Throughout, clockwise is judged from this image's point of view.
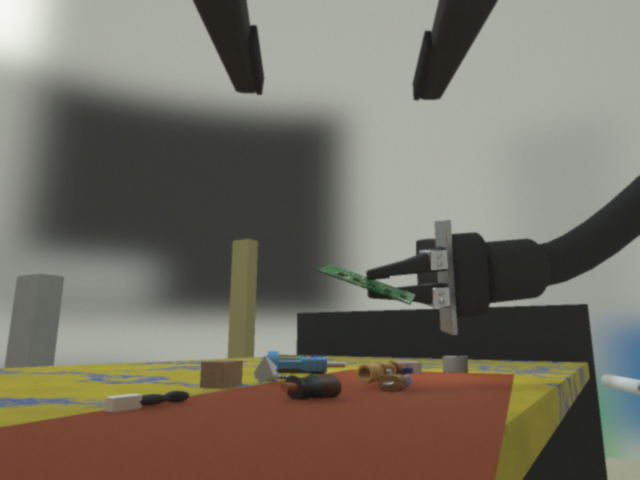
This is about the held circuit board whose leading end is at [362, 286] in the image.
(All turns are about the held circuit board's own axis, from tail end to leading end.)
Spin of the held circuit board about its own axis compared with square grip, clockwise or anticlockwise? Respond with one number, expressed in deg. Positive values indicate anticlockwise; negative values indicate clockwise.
-22
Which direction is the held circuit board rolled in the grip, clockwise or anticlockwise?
clockwise
